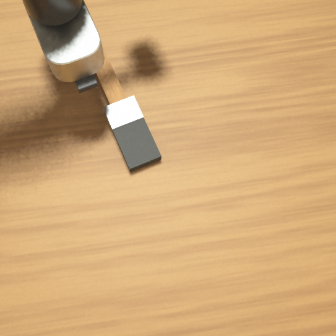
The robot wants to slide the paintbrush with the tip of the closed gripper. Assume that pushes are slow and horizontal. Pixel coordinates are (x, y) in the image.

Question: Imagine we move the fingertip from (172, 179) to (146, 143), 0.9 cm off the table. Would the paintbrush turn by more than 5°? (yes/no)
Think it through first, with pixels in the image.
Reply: In the image, it goes mostly up.
The center of mass is at (117, 100).
The push's line passes through the center of mass.
Pushing up, through the center of mass, slides it with almost no turn.
Answer: no
